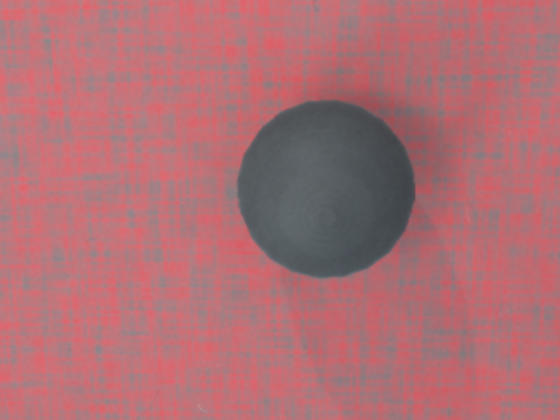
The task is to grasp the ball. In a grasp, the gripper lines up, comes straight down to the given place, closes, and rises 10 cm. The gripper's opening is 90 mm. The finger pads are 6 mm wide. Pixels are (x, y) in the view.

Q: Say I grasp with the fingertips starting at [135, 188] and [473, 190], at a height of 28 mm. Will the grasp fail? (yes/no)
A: no
